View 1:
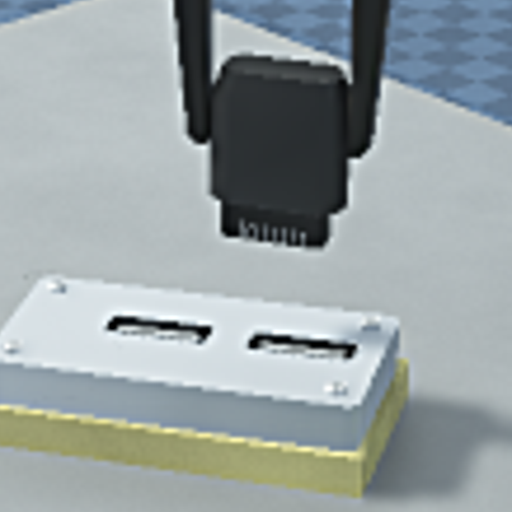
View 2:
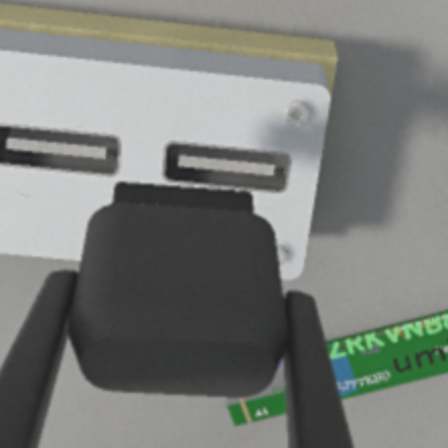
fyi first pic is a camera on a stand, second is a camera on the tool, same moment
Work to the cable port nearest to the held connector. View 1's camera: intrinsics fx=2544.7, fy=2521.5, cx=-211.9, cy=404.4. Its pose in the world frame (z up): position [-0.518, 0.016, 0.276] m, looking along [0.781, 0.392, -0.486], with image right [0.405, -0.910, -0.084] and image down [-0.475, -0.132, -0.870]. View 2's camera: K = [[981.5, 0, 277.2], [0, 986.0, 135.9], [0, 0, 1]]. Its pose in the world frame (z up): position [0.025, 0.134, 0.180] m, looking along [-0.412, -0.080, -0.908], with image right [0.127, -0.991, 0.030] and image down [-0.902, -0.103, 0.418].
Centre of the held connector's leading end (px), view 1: [275, 235]
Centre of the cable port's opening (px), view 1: [302, 346]
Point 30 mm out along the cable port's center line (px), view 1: [304, 216]
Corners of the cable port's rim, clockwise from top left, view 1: [254, 331], [359, 344], [351, 361], [244, 347]
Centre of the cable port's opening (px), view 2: [226, 167]
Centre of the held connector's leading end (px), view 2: [182, 204]
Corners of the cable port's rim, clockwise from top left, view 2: [167, 142], [289, 155], [284, 191], [163, 179]
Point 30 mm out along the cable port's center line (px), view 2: [223, 254]
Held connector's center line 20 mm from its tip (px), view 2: [181, 279]
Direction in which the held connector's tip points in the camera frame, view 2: [-0.07, -0.47, 0.88]
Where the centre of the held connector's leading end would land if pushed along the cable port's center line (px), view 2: [190, 142]
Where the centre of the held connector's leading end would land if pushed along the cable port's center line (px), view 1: [274, 333]

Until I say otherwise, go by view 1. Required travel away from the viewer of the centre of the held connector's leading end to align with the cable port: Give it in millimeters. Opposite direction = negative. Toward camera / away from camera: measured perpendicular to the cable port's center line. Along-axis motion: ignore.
-5.8

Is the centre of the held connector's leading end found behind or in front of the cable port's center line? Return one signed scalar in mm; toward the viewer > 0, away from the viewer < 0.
-5.8

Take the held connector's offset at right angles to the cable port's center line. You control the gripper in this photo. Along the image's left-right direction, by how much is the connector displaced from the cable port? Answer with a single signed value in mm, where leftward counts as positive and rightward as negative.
+5.8 mm

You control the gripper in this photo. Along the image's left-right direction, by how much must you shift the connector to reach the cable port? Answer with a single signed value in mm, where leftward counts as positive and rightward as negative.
-5.8 mm

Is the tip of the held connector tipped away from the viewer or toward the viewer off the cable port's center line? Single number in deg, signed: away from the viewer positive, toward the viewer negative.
3

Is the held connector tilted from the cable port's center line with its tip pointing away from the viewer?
Yes

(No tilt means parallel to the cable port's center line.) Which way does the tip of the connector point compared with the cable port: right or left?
Left

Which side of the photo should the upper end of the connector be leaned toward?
The left.

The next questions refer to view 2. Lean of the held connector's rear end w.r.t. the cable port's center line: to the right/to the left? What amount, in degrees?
3° right

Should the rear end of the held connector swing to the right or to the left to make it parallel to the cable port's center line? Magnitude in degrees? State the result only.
3° left

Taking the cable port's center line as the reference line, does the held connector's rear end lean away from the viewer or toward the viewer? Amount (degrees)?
3° away

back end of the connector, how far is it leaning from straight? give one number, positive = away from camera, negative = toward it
+3°

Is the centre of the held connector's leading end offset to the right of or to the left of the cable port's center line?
Left

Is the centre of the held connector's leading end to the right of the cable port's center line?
No
